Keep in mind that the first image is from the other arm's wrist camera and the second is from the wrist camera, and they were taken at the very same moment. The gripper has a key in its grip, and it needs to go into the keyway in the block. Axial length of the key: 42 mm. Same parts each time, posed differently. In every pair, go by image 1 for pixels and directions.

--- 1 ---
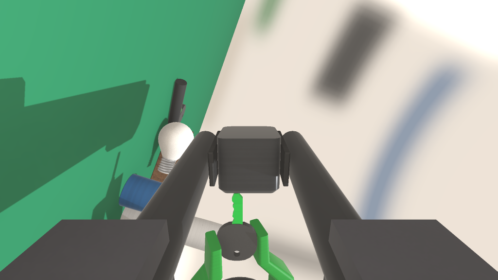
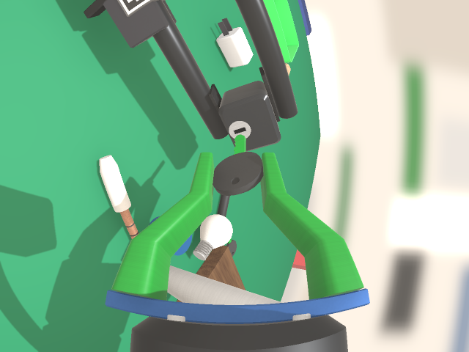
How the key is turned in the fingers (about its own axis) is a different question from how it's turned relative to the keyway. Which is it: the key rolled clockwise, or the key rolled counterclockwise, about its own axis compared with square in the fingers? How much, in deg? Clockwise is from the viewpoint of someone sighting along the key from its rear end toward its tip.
22° counterclockwise
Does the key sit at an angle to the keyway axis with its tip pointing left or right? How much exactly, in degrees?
0°
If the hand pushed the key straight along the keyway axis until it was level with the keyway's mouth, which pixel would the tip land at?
(236, 181)

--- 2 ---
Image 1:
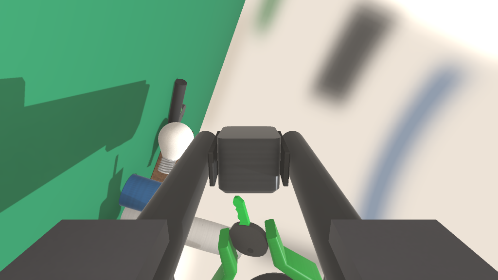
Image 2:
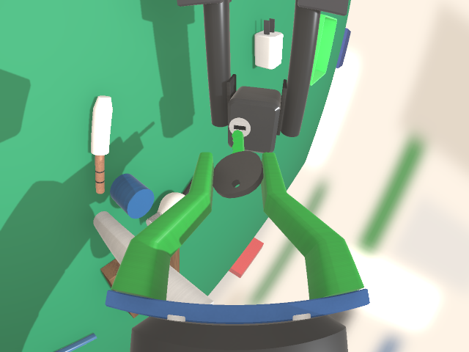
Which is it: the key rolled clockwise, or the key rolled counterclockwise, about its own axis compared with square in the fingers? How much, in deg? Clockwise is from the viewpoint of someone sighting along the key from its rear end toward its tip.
22° counterclockwise
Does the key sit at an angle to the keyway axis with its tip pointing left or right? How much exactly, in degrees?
14° left
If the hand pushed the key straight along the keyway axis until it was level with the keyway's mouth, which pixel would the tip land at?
(235, 182)
